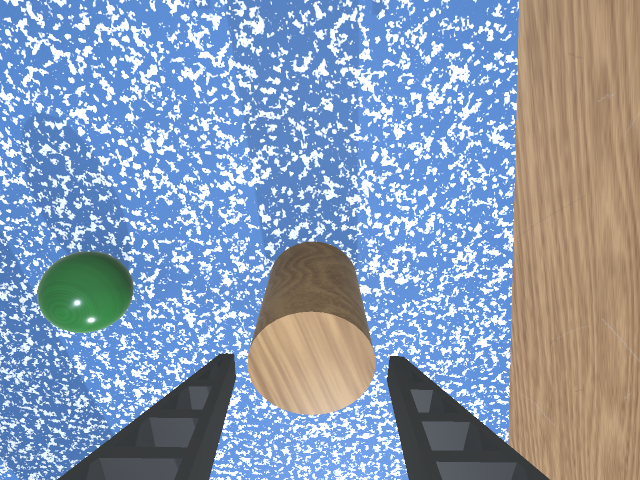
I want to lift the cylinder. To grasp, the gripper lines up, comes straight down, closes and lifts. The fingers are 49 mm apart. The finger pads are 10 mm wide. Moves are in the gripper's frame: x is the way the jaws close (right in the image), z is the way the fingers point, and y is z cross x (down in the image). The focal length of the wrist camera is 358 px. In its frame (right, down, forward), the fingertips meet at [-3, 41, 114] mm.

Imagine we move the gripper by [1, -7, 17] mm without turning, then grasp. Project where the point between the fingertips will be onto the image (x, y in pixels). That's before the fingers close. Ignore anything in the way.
[316, 318]

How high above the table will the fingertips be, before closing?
38 mm

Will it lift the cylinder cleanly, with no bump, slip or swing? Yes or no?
Yes

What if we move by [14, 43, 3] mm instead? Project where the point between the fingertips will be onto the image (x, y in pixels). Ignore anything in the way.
[347, 455]
